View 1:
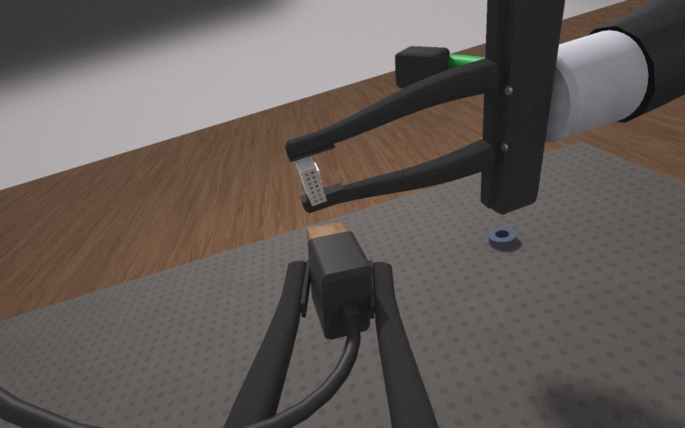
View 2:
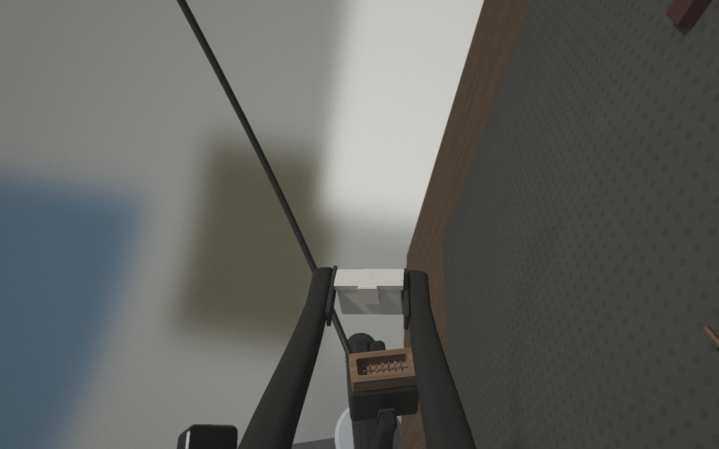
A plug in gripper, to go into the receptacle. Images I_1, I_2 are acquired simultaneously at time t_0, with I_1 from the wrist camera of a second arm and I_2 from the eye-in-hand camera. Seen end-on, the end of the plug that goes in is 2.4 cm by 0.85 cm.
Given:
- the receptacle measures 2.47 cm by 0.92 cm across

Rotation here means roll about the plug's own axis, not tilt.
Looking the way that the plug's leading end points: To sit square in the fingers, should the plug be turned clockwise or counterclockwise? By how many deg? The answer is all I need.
Counterclockwise, 3 degrees

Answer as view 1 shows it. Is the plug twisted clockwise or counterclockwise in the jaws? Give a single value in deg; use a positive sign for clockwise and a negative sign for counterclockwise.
-3
